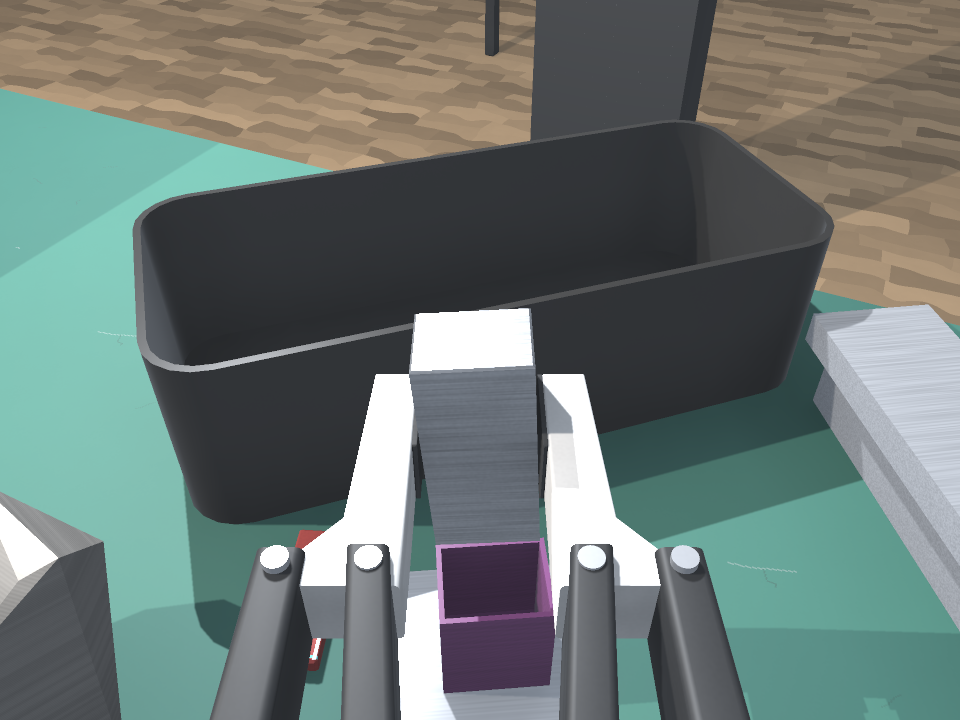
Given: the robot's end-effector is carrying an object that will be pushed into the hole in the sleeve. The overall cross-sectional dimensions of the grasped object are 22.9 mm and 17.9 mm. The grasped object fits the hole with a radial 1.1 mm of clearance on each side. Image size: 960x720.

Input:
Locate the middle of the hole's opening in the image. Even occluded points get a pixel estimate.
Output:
(494, 578)
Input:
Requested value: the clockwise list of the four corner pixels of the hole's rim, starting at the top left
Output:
(440, 548), (539, 542), (550, 611), (444, 618)
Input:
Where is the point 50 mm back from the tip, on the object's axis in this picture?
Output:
(472, 343)
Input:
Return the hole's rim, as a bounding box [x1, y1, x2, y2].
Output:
[440, 542, 550, 618]
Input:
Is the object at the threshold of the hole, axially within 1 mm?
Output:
No
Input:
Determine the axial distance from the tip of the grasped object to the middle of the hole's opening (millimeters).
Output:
23.5 mm
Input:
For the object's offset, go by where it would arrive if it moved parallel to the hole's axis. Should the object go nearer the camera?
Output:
Yes
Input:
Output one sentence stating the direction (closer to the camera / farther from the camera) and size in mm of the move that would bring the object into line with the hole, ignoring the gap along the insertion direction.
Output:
Move it 1.6 mm closer to the camera.
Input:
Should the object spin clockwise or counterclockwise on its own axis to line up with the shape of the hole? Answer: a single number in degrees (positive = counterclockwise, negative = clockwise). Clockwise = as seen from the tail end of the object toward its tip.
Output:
5
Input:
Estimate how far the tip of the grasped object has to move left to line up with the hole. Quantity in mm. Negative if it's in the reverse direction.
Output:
-1.7
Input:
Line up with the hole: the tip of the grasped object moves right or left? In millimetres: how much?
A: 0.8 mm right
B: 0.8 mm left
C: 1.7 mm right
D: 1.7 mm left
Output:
C
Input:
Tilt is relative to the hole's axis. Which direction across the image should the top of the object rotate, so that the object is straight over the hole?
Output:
Right
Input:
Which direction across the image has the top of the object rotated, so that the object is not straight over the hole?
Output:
Left
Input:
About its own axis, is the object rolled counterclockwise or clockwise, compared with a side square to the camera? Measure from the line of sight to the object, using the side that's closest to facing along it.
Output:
Clockwise
